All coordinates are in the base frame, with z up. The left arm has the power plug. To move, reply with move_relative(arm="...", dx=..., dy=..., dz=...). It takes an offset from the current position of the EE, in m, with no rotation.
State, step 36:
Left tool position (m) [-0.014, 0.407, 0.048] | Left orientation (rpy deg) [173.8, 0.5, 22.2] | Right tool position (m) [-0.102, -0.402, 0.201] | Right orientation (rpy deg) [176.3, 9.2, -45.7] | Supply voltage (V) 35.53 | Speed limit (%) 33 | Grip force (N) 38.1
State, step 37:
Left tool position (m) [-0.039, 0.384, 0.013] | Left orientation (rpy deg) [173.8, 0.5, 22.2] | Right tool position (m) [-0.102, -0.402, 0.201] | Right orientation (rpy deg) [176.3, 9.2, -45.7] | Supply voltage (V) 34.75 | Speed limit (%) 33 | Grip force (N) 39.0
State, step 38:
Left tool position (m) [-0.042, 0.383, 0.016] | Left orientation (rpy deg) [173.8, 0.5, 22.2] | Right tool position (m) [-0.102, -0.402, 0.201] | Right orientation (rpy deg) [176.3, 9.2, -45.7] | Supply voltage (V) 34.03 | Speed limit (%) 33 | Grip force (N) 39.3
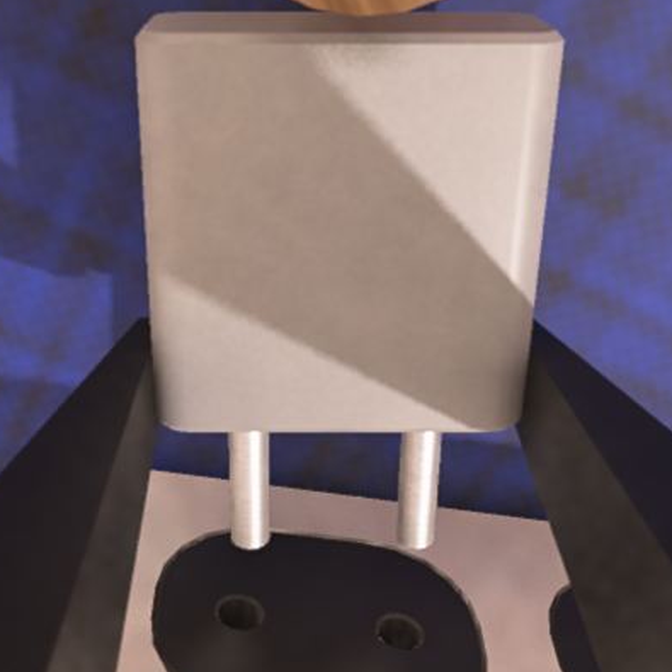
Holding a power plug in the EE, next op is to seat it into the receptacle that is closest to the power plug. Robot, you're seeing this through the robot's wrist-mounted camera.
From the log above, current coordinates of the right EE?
[-0.102, -0.402, 0.201]

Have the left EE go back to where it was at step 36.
move_relative(arm="left", dx=0.028, dy=0.024, dz=0.032)

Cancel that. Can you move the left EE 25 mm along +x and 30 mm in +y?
move_relative(arm="left", dx=0.025, dy=0.030, dz=0.000)

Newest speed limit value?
33%
